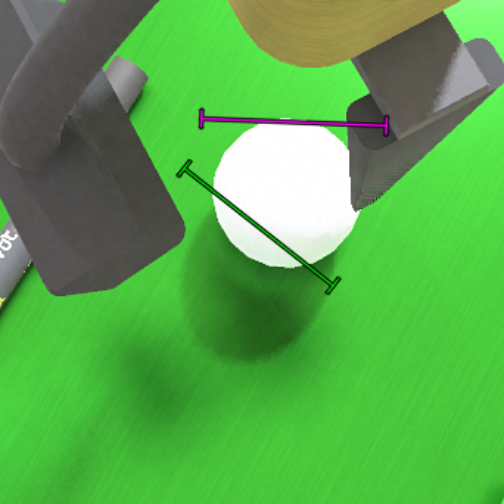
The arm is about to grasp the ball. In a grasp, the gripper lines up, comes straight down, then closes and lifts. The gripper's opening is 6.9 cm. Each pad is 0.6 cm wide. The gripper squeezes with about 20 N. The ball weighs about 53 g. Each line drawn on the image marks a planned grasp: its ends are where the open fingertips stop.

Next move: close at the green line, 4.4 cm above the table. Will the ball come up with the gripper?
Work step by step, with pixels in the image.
Open fingertips: [184, 168] and [333, 285]
Way in: clear.
The fingers overlap it by 0.5 cm from their tips.
They meet a corner or a slope.
That's too steep for friction to hold.
Answer: No.
